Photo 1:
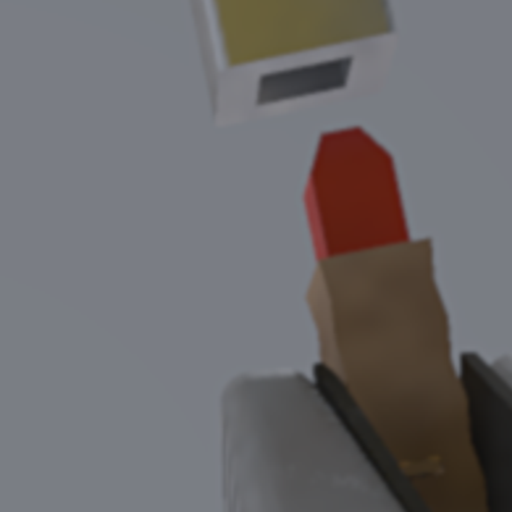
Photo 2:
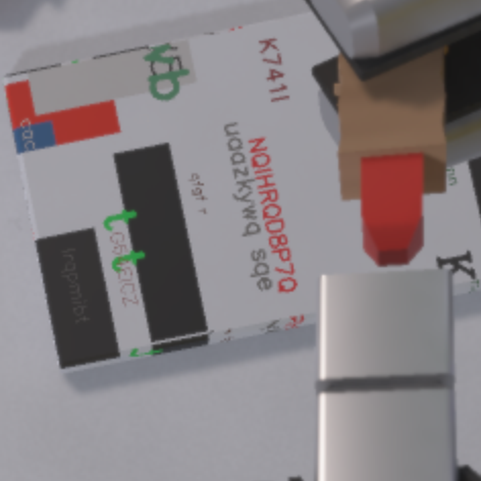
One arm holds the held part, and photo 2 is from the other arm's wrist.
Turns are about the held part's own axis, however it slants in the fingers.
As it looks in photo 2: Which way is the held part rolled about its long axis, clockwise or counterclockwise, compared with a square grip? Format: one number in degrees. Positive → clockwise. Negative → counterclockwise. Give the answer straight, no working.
1
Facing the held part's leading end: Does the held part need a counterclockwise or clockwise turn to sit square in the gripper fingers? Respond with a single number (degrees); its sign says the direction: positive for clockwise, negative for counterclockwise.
-1
